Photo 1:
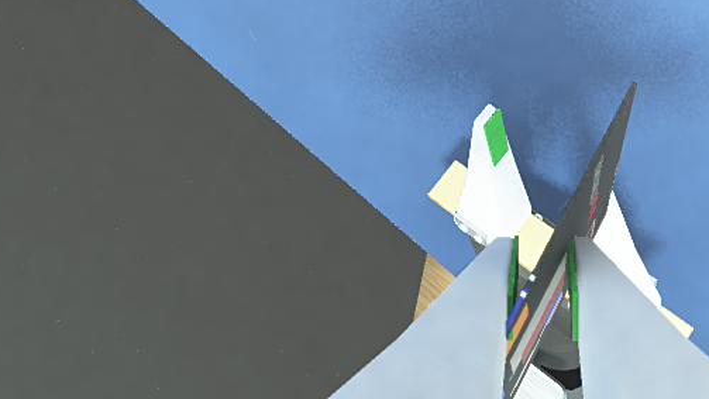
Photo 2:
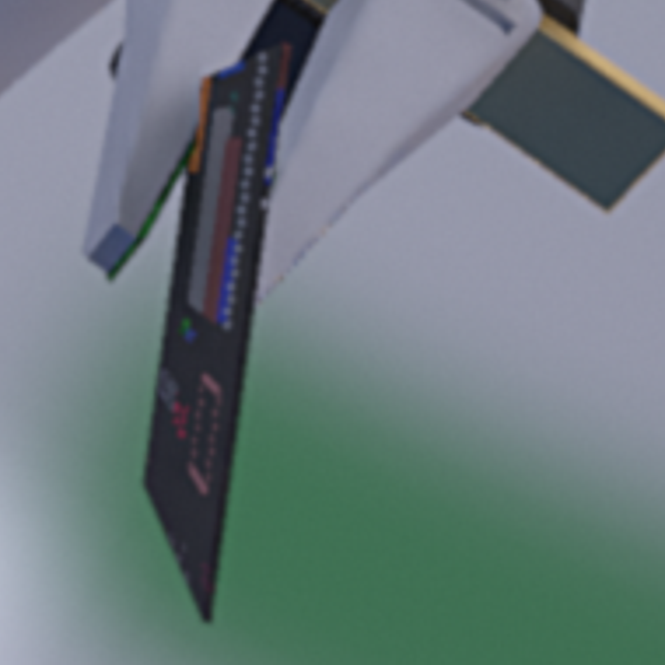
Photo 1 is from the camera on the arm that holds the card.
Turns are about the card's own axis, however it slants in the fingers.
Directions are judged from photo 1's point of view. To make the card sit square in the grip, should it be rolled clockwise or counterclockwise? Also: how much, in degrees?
28° counterclockwise
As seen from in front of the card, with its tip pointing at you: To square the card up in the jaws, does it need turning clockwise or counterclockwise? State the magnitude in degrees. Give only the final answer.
28° clockwise
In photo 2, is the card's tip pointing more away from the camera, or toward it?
Toward
